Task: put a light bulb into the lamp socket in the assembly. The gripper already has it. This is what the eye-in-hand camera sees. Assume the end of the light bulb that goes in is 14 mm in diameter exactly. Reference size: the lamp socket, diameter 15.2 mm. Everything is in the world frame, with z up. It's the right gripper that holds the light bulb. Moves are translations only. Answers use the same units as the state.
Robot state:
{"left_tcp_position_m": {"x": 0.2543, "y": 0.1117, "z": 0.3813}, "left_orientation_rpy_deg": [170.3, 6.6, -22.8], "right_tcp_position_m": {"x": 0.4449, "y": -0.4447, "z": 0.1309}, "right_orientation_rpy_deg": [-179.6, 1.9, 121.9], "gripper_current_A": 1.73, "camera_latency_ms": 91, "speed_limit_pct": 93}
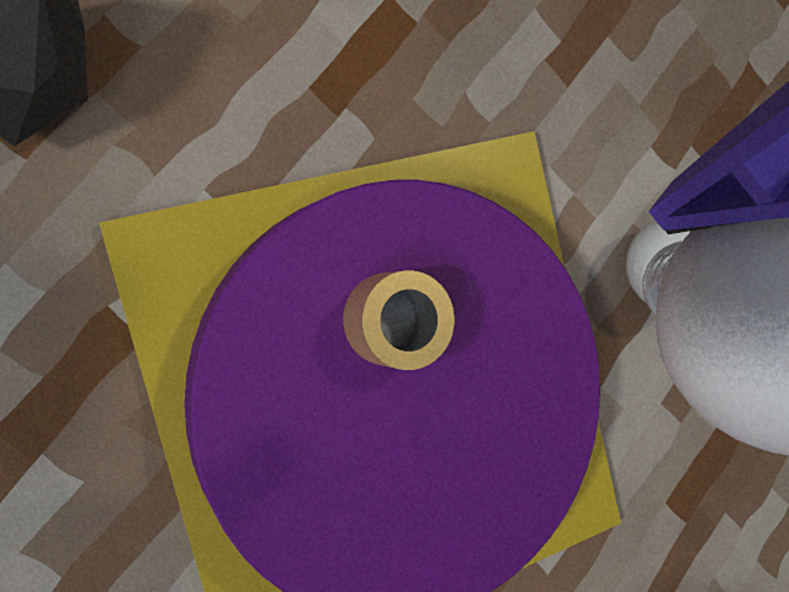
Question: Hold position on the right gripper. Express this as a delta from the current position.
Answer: {"x": 0.0000, "y": 0.0000, "z": 0.0000}
